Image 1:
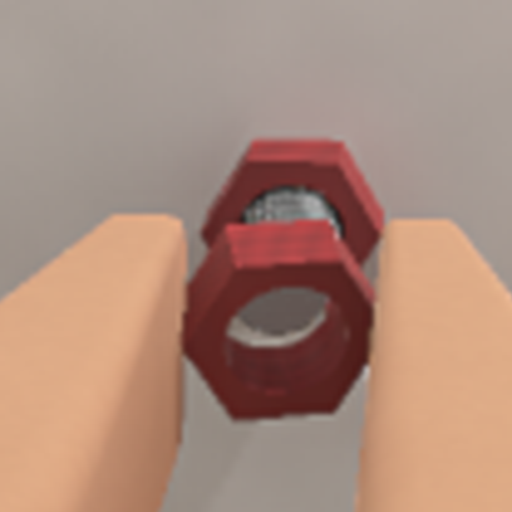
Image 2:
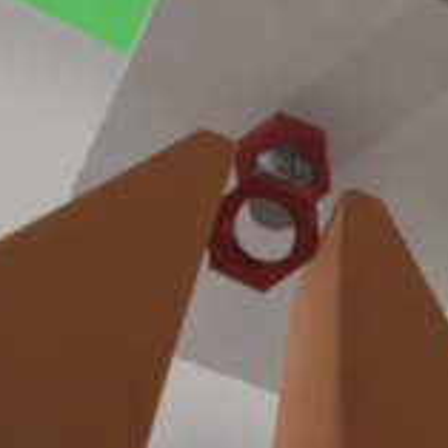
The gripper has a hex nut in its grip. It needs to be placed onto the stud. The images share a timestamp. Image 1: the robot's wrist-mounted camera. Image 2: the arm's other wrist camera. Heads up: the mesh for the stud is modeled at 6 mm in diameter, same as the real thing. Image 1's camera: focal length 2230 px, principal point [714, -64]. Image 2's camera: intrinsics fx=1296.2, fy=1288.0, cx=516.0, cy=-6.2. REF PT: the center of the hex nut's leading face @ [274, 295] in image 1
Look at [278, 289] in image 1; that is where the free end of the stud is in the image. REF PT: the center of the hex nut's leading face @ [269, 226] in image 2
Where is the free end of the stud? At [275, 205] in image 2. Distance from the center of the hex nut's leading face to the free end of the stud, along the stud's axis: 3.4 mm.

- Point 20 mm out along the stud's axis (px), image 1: [246, 433]
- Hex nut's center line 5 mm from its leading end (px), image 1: [286, 340]
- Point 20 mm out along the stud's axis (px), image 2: [259, 289]
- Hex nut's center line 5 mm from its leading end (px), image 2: [258, 234]
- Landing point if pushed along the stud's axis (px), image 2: [272, 213]
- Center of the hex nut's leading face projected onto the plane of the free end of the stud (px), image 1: [278, 274]

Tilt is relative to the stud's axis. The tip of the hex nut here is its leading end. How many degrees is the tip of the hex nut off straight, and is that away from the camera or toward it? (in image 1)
7°, toward the camera

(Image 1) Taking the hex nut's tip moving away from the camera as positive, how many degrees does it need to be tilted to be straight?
7°

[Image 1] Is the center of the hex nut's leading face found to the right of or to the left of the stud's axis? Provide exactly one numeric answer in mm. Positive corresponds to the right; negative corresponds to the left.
-0.2

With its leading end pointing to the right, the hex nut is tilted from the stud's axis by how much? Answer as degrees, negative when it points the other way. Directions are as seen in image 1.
-14
